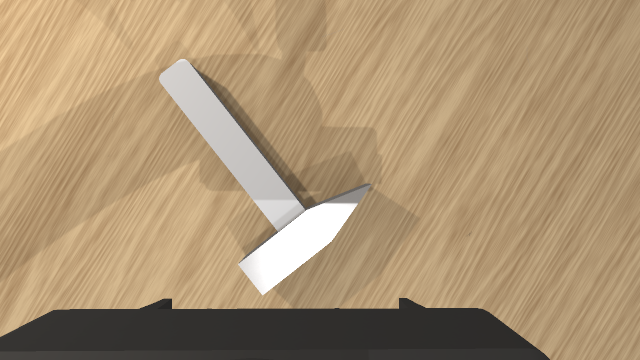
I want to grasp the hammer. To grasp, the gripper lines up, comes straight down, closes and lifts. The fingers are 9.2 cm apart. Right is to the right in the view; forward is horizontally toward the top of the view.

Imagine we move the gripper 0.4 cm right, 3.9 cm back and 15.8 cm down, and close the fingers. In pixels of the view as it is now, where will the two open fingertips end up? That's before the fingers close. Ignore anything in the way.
(250, 284) and (358, 284)

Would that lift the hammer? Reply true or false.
false

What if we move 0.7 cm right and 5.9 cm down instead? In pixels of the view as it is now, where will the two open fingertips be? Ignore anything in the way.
(225, 267) and (385, 267)

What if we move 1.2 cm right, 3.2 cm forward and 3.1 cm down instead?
(222, 216) and (408, 217)

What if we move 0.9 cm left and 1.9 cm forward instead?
(150, 256) and (378, 256)

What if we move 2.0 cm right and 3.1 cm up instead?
(197, 337) and (483, 335)

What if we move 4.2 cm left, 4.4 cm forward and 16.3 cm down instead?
(196, 186) and (304, 186)

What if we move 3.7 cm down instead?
(201, 278) and (381, 277)

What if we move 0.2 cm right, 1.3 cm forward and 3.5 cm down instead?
(202, 254) and (385, 254)

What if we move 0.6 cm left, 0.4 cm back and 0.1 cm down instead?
(157, 313) and (384, 312)
